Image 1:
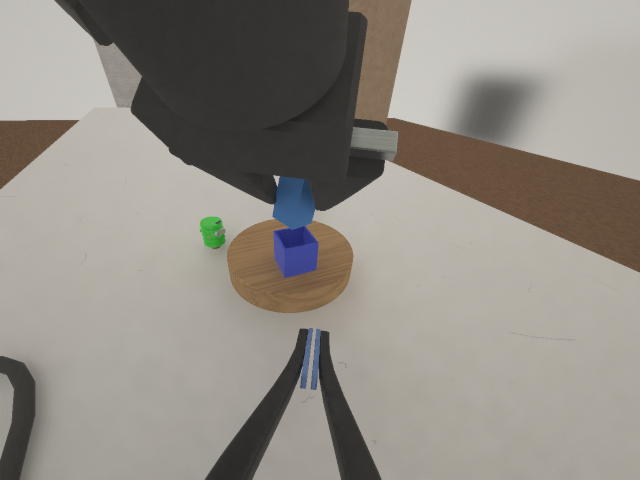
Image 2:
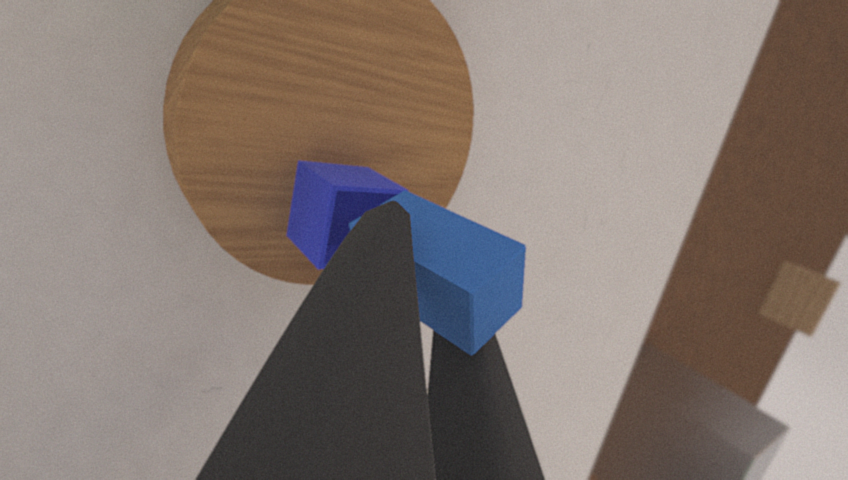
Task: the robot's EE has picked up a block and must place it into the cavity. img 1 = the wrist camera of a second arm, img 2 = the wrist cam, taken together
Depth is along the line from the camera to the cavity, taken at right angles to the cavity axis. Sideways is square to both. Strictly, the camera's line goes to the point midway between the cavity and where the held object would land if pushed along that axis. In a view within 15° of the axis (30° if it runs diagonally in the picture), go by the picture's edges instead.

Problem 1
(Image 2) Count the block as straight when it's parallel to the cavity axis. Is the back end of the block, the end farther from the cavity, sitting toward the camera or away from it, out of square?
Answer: Away from it
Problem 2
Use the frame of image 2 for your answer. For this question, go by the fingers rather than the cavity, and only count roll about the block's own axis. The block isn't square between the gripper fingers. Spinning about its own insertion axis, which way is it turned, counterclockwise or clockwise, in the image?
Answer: clockwise
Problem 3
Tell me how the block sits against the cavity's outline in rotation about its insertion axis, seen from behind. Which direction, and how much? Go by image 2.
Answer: Counterclockwise, 26 degrees
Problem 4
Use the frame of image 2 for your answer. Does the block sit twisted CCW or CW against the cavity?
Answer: It sits twisted 26° CCW.
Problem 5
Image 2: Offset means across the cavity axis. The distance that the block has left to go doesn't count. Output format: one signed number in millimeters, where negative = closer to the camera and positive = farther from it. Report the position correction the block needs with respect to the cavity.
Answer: 2.9
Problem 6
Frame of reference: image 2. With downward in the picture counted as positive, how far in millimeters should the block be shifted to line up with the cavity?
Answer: +1.4 mm
